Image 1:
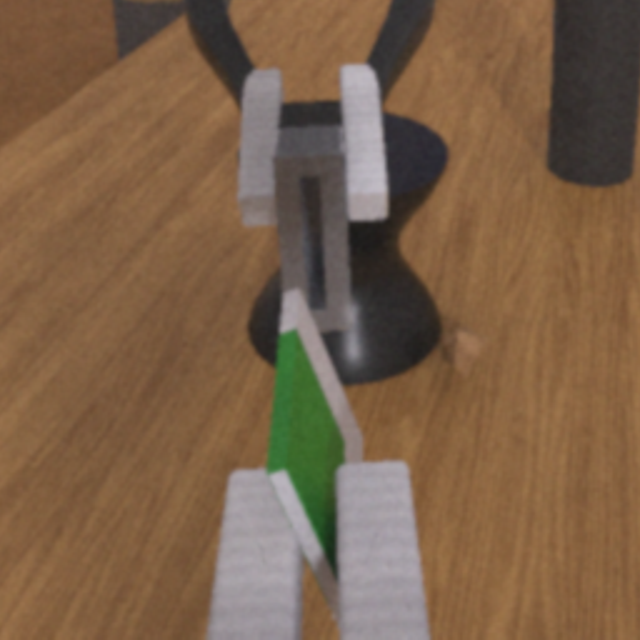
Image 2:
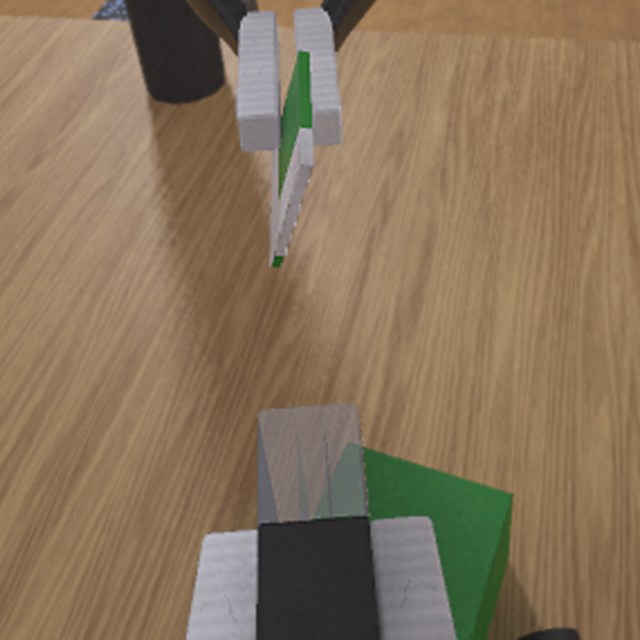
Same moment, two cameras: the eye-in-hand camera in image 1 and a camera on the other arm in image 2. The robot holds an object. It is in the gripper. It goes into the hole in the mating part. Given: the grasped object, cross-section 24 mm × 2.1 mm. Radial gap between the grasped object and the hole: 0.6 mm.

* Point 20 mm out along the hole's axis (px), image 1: (311, 303)
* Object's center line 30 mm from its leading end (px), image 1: (319, 548)
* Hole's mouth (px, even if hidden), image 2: (316, 473)
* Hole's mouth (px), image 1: (313, 245)
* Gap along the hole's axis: 42.7 mm
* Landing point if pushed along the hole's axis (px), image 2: (298, 461)
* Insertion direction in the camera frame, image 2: [0.07, 0.69, -0.72]
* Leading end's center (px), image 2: (290, 218)
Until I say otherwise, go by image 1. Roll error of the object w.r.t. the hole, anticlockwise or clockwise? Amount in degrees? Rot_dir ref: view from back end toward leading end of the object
Anticlockwise, 17°
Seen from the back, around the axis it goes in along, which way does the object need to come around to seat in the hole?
Clockwise
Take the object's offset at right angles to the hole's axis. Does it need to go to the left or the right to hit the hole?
left
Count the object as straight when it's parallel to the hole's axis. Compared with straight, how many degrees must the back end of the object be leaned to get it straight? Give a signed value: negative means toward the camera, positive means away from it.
-3°
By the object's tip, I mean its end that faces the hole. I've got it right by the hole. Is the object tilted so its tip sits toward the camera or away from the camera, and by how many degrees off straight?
Tip toward the camera, 3°
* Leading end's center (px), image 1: (324, 365)
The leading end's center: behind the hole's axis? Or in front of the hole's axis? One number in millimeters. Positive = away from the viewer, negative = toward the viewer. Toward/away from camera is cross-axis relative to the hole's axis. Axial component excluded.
-3.8
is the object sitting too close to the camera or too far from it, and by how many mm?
too close to the camera, 3.8 mm
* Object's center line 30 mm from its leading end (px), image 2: (290, 108)
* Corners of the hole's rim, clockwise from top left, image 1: (299, 178), (319, 177), (326, 309), (307, 310)
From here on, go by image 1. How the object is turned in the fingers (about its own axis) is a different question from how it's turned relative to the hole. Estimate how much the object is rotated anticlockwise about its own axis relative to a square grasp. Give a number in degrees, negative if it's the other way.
17
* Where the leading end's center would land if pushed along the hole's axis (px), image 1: (324, 225)
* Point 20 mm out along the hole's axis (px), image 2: (310, 346)
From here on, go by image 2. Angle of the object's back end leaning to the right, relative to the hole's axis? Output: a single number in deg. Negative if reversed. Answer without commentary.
1
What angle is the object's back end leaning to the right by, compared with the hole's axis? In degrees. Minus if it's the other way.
1
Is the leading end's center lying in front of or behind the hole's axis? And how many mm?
In front, 3.6 mm
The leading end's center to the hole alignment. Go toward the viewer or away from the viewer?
Away
